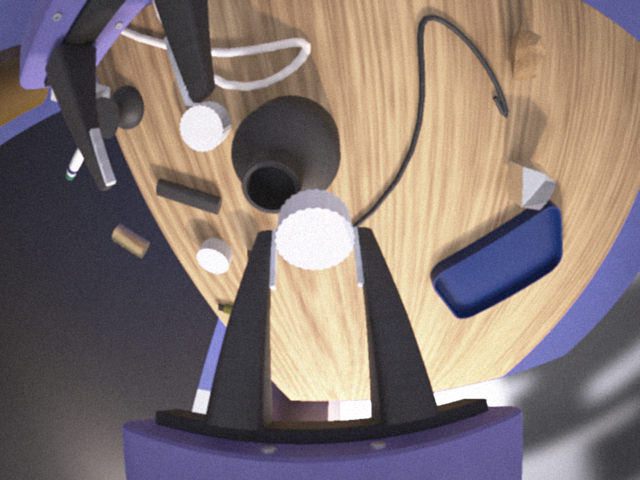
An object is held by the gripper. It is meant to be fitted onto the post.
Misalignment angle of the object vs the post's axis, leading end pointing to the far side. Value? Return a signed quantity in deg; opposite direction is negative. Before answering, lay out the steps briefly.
Leading end at (314, 220)
10 mm back along its center line: (314, 232)
If it were straight, that would be at (313, 232)
The difference has a component of 0.7 px to the near side
At about 1.63 px/mm, that's 0.7 / 1.63 = 0.4 mm
Its back end leans asin(0.4 / 10) = 2° that way, so its leading end points to the far side
Answer: 2
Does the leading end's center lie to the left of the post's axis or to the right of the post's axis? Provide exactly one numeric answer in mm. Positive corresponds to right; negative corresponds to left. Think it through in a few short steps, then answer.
Leading end at (314, 220), post at (270, 189)
Gap along the axis ≈ 7.9 mm
Pushed straight on, it lands at (315, 212)
Its miss has a component of 49.4 px right
Scale that way ≈ 1.9 px/mm
Offset = 49.4 / 1.9 = 26.0 mm
Answer: 26.0
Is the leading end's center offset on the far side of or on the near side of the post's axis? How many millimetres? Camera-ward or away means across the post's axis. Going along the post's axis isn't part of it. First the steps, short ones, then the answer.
Leading end at (314, 220), post at (270, 189)
Gap along the axis ≈ 7.9 mm
Pushed straight on, it lands at (315, 212)
Its miss has a component of 11.5 px to the far side
Scale that way ≈ 1.6 px/mm
Offset = 11.5 / 1.6 = 7.2 mm
Answer: 7.2 mm to the far side
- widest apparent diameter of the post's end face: 58 px
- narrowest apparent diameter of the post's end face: 50 px
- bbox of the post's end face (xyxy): [242, 162, 299, 213]
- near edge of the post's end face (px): (275, 163)
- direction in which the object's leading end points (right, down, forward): [-0.04, -0.63, 0.77]
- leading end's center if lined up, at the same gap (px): (267, 197)
